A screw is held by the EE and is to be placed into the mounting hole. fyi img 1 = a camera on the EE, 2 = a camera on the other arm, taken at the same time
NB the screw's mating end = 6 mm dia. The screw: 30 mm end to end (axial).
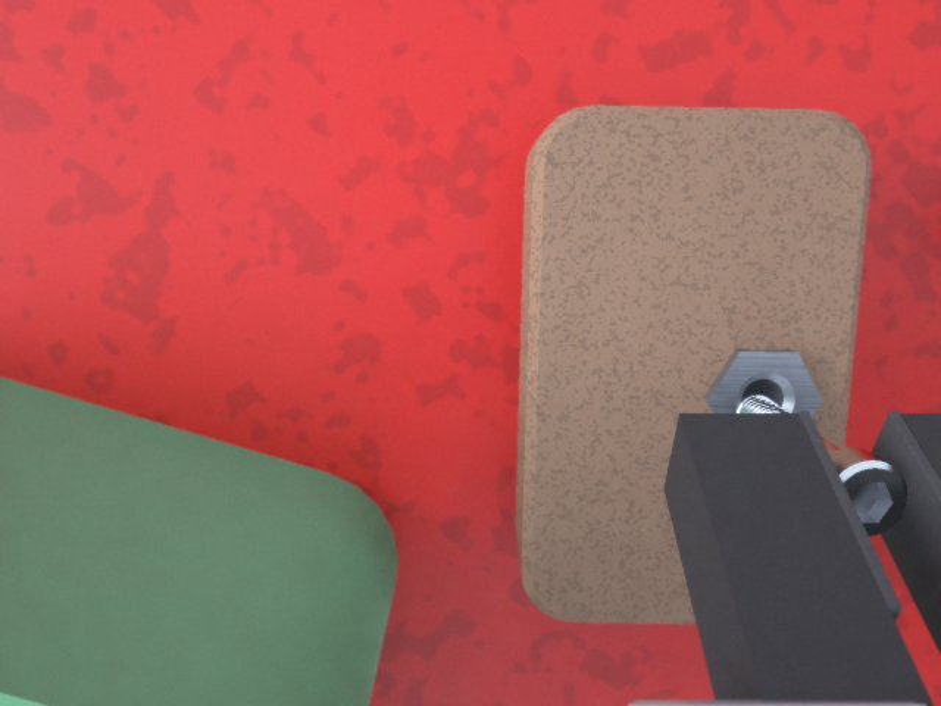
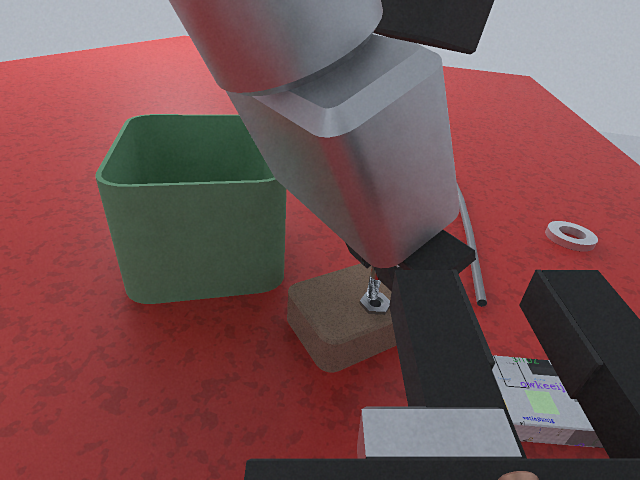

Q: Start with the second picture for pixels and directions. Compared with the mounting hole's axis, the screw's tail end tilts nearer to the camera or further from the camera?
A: nearer

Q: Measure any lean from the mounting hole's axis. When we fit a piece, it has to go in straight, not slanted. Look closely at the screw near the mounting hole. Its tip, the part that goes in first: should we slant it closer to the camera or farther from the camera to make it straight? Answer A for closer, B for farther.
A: A

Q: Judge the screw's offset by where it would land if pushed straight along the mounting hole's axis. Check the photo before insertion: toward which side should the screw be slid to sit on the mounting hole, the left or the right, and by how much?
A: The right, 2.5 mm

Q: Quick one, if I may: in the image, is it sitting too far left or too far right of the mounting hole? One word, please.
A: left

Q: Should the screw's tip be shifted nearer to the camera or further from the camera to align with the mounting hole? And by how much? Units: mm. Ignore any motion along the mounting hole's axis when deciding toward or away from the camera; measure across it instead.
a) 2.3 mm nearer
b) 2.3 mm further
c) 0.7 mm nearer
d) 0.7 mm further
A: c
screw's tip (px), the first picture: (755, 413)
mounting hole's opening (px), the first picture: (765, 401)
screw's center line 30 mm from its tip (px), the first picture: (868, 502)
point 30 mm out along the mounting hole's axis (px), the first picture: (860, 464)
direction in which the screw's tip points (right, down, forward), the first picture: [-0.08, -0.24, 0.97]
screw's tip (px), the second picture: (371, 296)
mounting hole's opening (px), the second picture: (375, 301)
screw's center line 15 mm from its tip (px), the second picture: (375, 275)
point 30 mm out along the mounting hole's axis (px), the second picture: (385, 255)
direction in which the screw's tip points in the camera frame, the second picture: [-0.05, 0.77, 0.63]
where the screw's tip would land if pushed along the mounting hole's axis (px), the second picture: (371, 299)
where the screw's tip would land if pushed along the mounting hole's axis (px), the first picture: (749, 409)

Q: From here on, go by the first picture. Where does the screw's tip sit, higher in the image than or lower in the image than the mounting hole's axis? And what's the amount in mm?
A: lower, 1.3 mm

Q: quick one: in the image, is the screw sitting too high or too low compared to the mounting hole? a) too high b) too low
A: b

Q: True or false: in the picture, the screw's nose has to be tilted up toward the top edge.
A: False

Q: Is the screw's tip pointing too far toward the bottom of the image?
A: No
